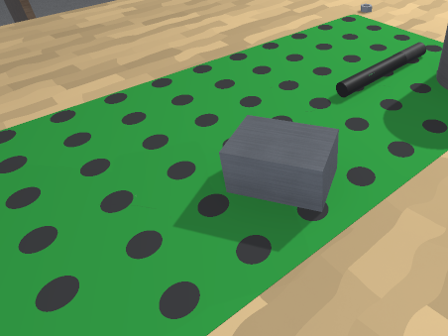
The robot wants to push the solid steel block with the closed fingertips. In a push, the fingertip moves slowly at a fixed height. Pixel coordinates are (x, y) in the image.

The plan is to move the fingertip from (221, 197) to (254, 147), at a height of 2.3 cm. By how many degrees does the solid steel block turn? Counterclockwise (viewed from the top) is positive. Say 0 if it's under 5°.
-36
